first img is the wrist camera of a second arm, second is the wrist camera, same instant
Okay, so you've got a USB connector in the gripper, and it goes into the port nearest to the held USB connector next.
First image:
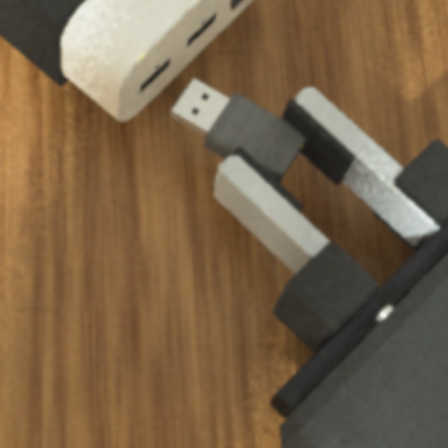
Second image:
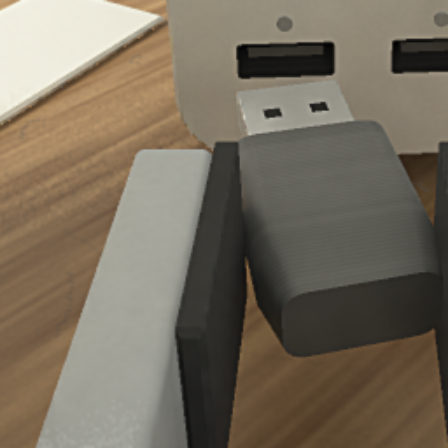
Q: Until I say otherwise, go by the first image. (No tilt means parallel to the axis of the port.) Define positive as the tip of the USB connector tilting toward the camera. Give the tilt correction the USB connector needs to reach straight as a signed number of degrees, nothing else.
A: -4
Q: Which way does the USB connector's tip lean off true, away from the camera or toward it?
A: Toward
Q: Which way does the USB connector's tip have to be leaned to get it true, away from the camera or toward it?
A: Away
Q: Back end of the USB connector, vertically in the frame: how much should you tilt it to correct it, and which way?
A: 9°, down
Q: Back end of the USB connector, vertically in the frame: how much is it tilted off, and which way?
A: 9°, up
